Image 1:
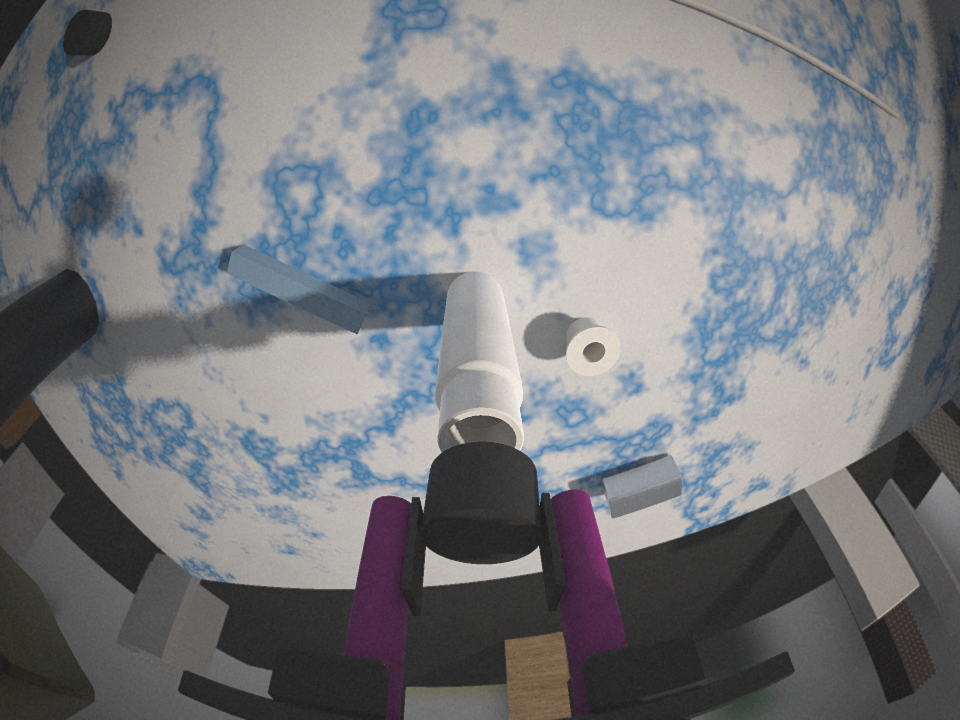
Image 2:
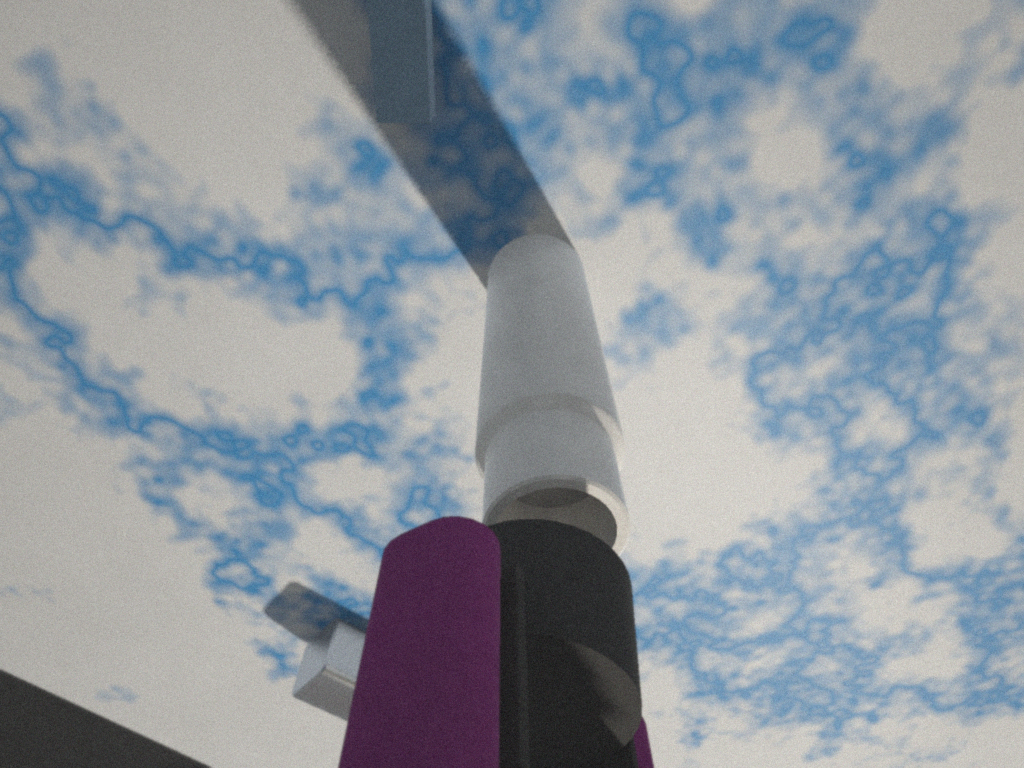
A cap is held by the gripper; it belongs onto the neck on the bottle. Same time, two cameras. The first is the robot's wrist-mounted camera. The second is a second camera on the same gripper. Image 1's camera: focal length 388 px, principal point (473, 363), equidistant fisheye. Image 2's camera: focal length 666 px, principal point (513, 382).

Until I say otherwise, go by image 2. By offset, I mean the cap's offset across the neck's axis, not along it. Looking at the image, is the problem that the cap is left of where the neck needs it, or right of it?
It's left of it.
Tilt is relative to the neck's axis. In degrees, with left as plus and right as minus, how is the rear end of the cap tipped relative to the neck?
+5°
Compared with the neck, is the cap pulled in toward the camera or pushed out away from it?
Pushed out
